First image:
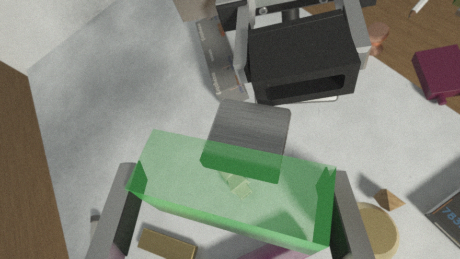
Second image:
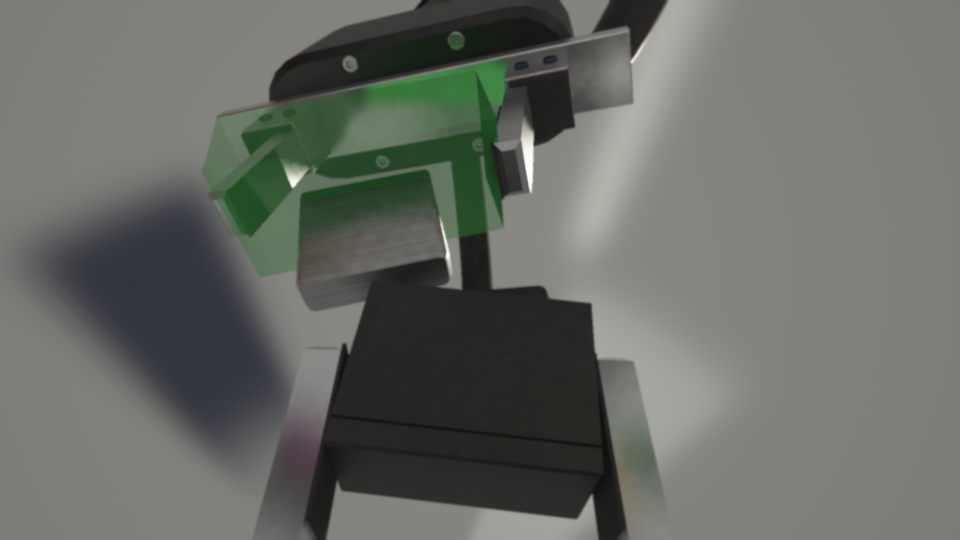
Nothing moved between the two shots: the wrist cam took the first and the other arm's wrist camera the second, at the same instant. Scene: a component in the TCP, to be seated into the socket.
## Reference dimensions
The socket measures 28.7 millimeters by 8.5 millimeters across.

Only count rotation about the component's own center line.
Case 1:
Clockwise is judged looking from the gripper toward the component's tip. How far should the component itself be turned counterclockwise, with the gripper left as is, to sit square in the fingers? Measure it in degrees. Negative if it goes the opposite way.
-9
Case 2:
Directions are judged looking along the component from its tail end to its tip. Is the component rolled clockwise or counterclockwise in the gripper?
Counterclockwise
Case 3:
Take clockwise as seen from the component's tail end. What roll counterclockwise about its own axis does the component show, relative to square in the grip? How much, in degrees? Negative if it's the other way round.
9
